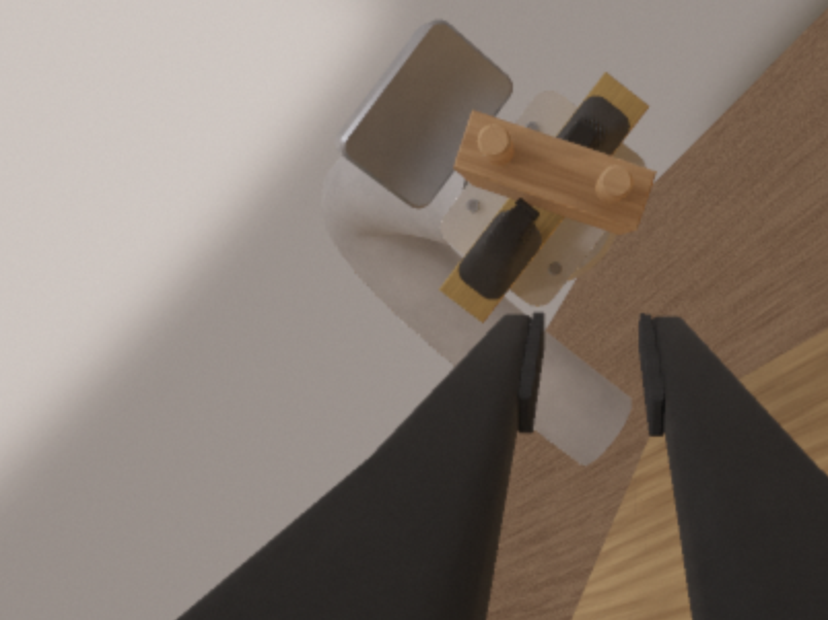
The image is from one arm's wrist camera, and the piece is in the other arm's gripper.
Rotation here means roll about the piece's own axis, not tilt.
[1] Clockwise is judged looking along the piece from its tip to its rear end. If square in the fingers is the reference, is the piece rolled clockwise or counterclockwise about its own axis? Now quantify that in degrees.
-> 19 degrees counterclockwise
